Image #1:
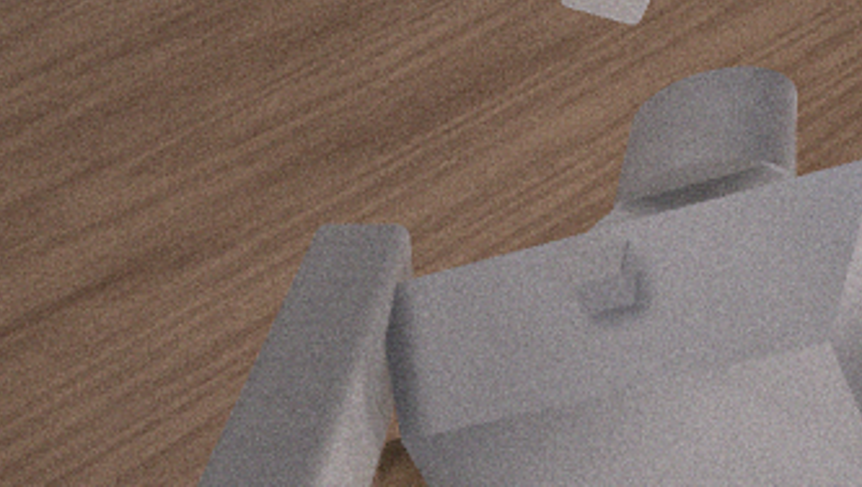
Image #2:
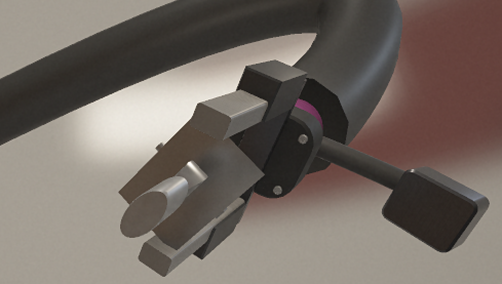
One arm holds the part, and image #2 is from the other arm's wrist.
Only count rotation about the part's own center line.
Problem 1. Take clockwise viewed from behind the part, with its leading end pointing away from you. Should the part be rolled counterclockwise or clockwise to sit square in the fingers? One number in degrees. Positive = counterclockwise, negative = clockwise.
-22

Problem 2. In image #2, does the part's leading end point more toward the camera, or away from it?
toward

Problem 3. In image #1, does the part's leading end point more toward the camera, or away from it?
away

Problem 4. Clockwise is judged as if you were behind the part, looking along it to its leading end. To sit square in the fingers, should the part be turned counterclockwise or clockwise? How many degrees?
clockwise, 22°
